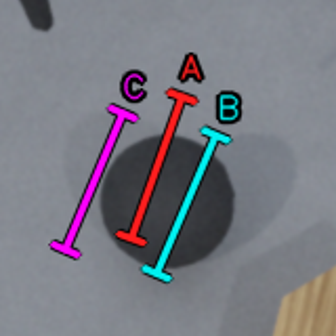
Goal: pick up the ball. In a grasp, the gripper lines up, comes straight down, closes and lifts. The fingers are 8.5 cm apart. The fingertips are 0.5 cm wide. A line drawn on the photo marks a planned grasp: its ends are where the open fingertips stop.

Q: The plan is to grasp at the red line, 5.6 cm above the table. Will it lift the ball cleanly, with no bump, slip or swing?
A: No.
